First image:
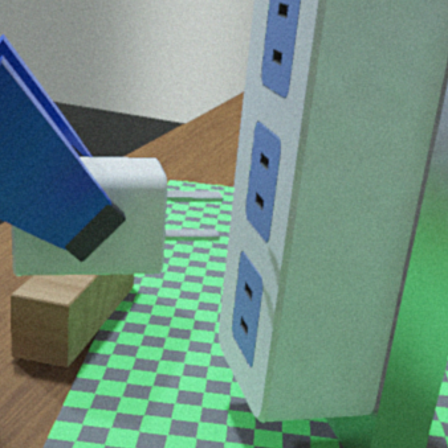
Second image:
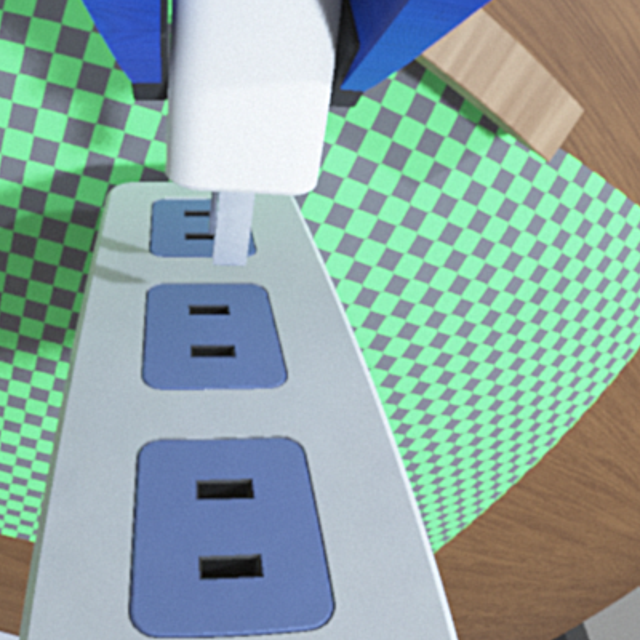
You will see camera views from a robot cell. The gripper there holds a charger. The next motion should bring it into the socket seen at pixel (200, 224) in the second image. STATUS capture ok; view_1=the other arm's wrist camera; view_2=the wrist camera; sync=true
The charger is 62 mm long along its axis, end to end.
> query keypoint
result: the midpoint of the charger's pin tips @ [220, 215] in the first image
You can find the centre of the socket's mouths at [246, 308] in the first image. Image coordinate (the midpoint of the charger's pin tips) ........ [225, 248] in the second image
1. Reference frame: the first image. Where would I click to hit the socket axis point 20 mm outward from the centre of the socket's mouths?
[186, 310]
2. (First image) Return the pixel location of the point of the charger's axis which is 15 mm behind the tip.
[172, 215]
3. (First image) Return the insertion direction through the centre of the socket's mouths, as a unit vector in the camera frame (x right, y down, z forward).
[0.97, -0.01, 0.26]
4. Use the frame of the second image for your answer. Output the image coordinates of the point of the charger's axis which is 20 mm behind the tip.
[235, 155]
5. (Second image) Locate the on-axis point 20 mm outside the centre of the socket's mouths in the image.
[202, 153]
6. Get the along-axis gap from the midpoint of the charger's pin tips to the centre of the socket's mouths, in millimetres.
11.0
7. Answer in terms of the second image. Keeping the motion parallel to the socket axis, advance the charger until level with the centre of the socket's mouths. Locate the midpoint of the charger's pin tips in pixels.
[223, 292]
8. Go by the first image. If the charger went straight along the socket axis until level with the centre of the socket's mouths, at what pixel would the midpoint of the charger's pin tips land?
[254, 216]
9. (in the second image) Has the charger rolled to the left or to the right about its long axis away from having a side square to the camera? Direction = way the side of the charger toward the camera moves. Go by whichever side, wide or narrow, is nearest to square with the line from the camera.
Right
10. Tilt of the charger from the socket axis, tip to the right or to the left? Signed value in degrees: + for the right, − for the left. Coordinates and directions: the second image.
-2
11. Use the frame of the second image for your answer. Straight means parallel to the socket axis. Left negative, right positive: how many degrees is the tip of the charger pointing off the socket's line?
-2°
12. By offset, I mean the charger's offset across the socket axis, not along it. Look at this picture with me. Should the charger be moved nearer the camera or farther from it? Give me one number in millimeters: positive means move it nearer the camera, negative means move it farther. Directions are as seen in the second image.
-30.5 mm
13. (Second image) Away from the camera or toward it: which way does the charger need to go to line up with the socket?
away
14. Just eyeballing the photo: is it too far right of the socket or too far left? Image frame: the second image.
It's too far right.
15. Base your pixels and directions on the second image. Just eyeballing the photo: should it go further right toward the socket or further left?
It should go further left.
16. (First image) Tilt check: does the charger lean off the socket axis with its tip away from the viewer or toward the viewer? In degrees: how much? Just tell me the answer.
3° toward
